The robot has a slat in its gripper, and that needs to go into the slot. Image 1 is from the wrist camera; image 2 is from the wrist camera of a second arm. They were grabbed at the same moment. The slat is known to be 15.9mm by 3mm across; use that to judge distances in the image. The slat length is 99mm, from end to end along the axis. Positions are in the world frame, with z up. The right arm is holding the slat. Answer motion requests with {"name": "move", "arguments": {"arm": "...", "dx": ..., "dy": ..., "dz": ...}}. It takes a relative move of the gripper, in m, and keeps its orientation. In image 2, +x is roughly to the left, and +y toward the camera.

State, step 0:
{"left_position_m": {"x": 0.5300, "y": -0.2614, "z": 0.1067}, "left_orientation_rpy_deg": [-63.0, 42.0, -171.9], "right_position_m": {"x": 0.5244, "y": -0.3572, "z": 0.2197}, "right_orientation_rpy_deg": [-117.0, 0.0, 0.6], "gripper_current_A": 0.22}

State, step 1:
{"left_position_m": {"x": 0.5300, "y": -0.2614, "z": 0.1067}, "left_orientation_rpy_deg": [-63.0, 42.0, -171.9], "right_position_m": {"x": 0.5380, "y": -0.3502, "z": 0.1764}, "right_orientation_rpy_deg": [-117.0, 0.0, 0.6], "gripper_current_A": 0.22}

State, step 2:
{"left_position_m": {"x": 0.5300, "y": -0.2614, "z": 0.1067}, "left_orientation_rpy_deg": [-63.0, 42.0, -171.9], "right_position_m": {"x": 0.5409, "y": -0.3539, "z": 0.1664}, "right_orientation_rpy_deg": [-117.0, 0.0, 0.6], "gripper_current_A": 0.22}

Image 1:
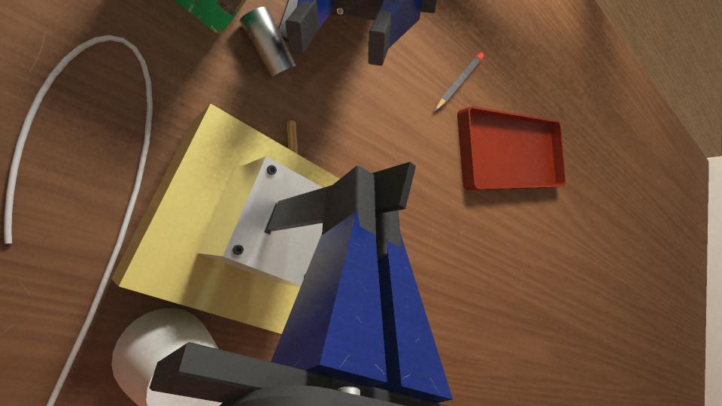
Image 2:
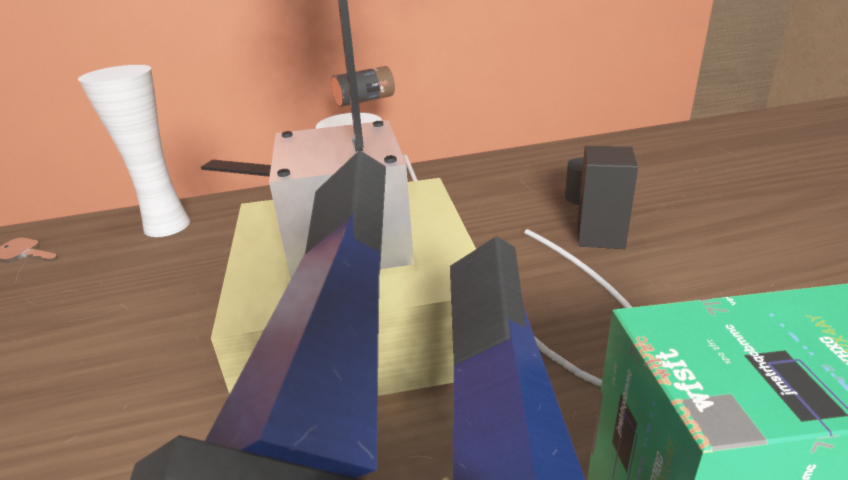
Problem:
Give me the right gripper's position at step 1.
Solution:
{"x": 0.5380, "y": -0.3502, "z": 0.1764}
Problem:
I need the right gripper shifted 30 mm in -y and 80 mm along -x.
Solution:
{"name": "move", "arguments": {"arm": "right", "dx": -0.0800, "dy": -0.0300, "dz": 0.0000}}
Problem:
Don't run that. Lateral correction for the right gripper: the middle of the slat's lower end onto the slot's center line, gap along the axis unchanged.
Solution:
{"name": "move", "arguments": {"arm": "right", "dx": 0.0005, "dy": -0.0013, "dz": 0.0000}}
